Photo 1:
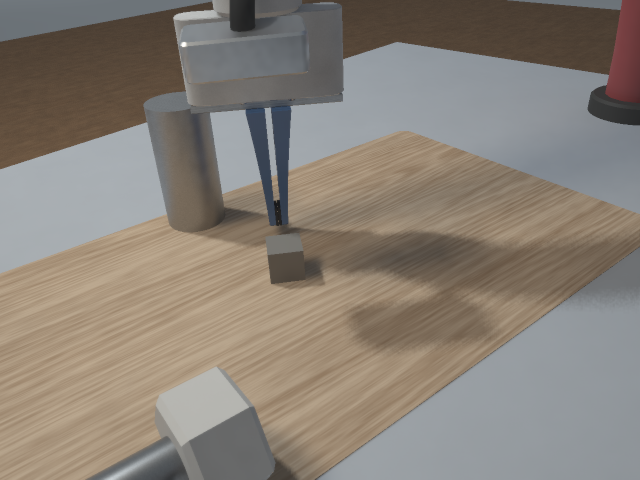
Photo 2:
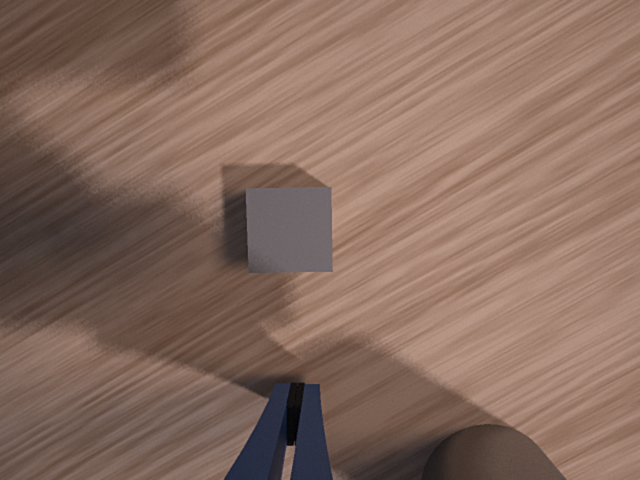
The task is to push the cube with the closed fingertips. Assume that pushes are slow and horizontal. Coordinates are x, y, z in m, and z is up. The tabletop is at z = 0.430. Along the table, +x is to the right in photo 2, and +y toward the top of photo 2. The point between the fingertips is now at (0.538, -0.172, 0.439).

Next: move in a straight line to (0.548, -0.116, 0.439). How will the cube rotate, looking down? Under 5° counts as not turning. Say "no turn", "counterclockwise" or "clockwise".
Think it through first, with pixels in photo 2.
The push goes from (297, 400) to (325, 238).
In photo 2, it goes mostly up.
The center of mass is at (293, 227).
The push's line passes right of the center of mass.
Pushing up, right of the center of mass, turns it counterclockwise.
Answer: counterclockwise
